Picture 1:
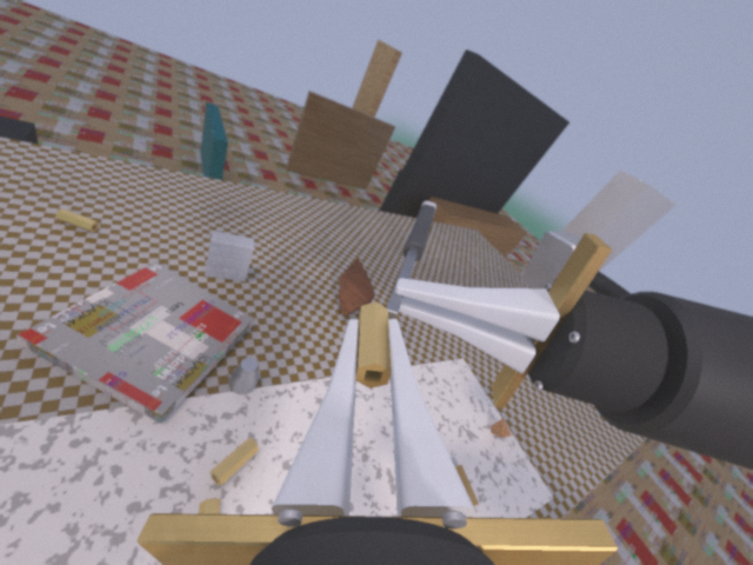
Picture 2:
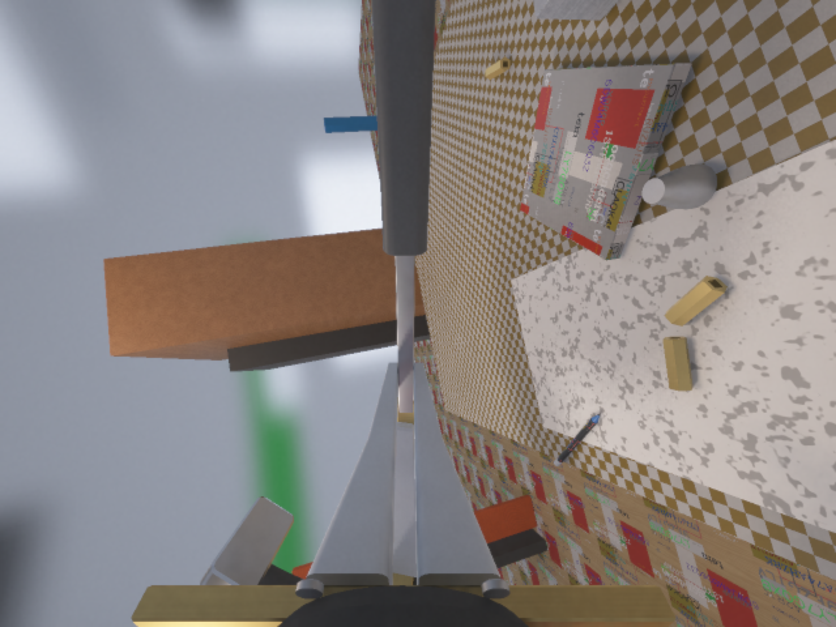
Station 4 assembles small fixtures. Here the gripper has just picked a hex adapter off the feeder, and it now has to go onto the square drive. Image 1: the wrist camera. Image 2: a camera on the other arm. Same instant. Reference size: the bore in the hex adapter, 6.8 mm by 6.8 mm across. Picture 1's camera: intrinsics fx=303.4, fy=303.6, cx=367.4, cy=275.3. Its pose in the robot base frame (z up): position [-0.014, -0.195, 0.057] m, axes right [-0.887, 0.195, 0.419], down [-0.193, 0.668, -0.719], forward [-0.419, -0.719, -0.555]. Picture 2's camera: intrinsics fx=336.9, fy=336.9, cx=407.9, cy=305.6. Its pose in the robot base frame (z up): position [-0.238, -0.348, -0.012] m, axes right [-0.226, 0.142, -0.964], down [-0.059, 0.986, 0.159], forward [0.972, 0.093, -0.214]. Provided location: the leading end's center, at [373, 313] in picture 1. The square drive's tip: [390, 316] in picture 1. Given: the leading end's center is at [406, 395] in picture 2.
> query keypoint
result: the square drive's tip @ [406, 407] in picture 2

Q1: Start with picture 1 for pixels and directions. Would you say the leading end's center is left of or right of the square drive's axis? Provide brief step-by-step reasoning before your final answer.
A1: Leading end at [373, 313], square drive at [390, 316]
Gap along the axis ≈ 1.8 mm
Pushed straight on, it lands at [374, 311]
Its miss has a component of 16.8 px left
Scale that way ≈ 1.99 px/mm
Offset = 16.8 / 1.99 = 8.4 mm
Final answer: Left
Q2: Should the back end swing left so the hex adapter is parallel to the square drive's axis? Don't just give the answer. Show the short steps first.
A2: Leading end at [373, 313]
30 mm back along its center line: [373, 359]
If it were straight, that would be at [355, 354]
The difference has a component of 18.7 px right
At about 2.41 px/mm, that's 18.7 / 2.41 = 7.8 mm
Its back end leans asin(7.8 / 30) = 15° that way, so its leading end points left
Final answer: Yes
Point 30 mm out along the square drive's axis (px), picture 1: [375, 358]
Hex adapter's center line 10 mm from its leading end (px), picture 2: [406, 413]
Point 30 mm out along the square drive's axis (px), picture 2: [406, 446]
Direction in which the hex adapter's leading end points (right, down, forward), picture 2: [-0.01, -0.94, -0.33]
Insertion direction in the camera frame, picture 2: [0.00, -0.83, -0.56]
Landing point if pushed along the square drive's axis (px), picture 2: [406, 393]
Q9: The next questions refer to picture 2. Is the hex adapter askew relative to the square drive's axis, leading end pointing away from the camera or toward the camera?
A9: Away
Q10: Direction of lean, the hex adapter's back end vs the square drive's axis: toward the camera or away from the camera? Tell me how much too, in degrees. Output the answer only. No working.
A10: Toward, 15 degrees
